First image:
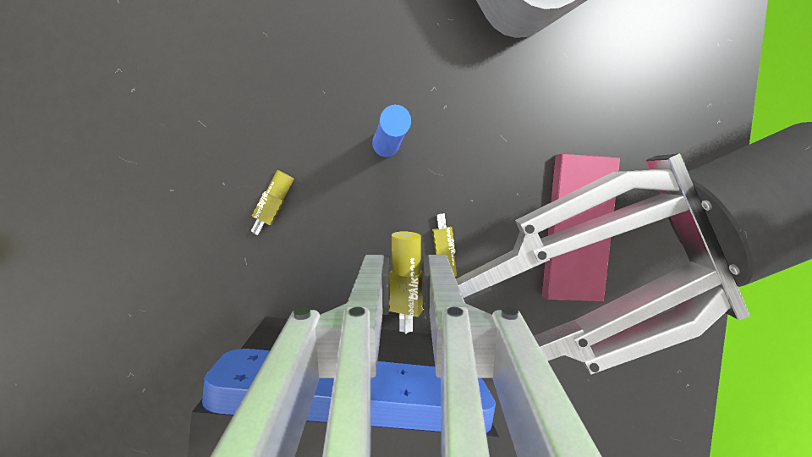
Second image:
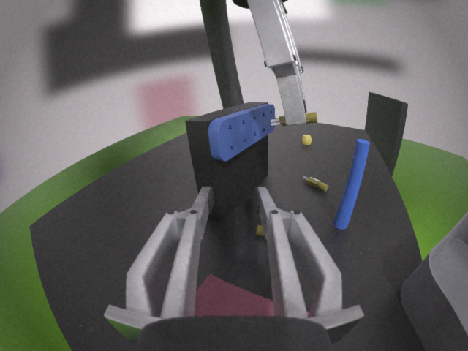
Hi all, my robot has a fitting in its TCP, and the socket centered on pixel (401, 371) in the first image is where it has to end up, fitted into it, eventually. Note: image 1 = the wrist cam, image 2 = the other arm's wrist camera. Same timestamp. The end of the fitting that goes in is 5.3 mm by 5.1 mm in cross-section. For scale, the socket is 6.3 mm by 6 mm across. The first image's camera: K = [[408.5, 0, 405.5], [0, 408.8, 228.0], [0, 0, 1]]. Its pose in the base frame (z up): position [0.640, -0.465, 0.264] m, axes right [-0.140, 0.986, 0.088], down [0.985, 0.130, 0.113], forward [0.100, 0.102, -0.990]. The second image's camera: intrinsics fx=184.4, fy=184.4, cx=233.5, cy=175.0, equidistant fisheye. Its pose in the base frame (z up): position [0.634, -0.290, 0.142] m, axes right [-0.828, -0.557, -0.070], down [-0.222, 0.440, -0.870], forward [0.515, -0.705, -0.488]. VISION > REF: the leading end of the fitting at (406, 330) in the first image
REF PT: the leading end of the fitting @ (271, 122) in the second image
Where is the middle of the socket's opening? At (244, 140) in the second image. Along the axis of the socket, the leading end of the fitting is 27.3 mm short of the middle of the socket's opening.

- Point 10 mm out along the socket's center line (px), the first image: (404, 351)
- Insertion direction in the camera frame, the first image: [-0.14, 0.99, 0.10]
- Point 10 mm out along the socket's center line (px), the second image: (253, 142)
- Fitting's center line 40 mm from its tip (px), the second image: (315, 117)
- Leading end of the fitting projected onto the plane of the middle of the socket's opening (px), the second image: (245, 120)
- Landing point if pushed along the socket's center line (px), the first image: (397, 393)

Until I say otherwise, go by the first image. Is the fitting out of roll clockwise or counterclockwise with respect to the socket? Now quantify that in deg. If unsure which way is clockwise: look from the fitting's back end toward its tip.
Hard to tell from this view: somewhere between 48 degrees clockwise and 12 degrees clockwise. I'd look again from closer, or from another side.

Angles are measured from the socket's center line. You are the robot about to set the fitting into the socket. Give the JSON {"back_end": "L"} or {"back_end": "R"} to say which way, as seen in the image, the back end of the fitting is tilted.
{"back_end": "L"}

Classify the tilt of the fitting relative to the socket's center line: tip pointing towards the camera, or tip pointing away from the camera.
Away

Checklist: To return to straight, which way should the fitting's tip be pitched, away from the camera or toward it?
The tip should be pitched 13° toward the camera.

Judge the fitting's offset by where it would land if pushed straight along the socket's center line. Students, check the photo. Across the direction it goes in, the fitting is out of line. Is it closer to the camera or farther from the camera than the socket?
Closer

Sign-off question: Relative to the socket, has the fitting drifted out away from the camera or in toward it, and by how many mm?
In toward the camera, 20.4 mm

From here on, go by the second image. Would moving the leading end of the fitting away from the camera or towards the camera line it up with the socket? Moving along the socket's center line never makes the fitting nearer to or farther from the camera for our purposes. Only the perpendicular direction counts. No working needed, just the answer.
Away

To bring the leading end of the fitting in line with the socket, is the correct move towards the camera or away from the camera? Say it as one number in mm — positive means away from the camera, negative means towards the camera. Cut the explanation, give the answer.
+3.1

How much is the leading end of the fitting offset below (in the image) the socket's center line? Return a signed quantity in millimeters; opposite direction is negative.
-20.2

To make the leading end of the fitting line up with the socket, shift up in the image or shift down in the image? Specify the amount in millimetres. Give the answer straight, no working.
Down, 20.2 mm
